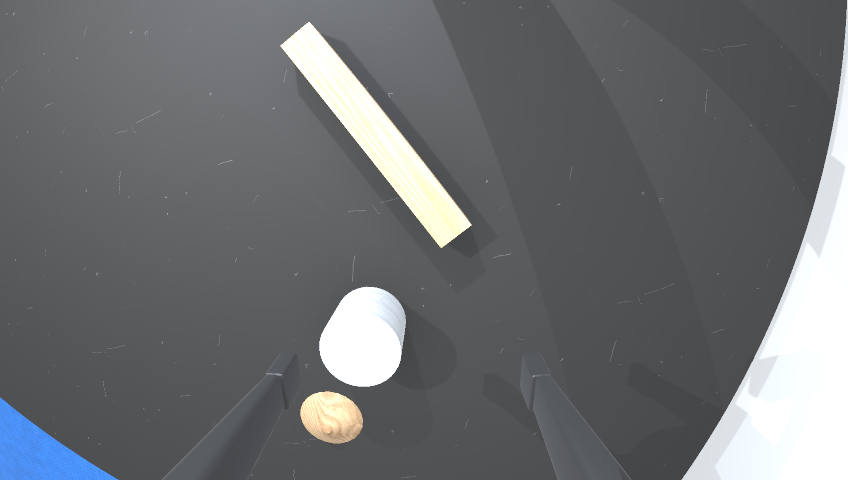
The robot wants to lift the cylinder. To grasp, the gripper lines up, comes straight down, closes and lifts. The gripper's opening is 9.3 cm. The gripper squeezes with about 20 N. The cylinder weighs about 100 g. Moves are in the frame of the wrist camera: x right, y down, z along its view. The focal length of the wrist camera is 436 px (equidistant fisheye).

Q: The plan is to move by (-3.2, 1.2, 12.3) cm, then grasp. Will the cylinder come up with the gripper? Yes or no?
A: Yes

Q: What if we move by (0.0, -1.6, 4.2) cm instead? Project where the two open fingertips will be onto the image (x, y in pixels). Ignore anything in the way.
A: (320, 316) and (504, 315)

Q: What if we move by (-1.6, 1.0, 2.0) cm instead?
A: (280, 376) and (476, 380)

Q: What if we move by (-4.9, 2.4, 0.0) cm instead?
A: (204, 410) and (402, 425)

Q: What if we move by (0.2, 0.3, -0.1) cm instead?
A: (303, 377) and (525, 378)

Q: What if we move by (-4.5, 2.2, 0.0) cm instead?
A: (212, 407) and (413, 420)

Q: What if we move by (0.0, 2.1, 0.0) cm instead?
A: (302, 415) and (518, 416)

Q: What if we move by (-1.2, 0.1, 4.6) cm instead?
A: (302, 346) and (479, 347)

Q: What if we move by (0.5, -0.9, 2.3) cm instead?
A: (322, 339) and (522, 338)
